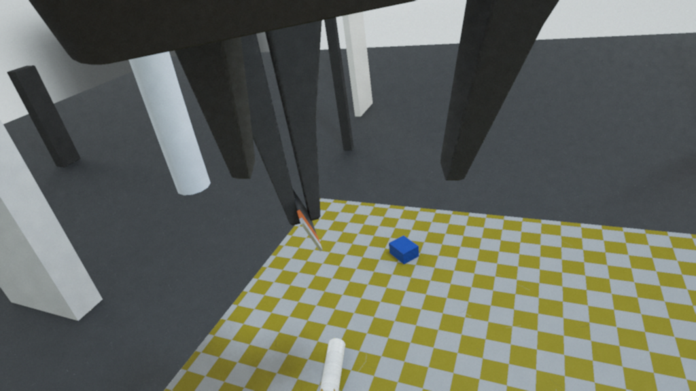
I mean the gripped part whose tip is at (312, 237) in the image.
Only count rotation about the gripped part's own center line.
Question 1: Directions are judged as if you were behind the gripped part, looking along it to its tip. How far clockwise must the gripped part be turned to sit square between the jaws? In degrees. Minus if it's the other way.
-18
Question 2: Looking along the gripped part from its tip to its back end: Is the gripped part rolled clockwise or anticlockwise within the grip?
anticlockwise
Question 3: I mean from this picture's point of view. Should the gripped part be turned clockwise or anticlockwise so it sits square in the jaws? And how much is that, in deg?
18° clockwise
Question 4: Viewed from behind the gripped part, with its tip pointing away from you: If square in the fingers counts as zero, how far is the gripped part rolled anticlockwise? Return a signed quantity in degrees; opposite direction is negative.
-18
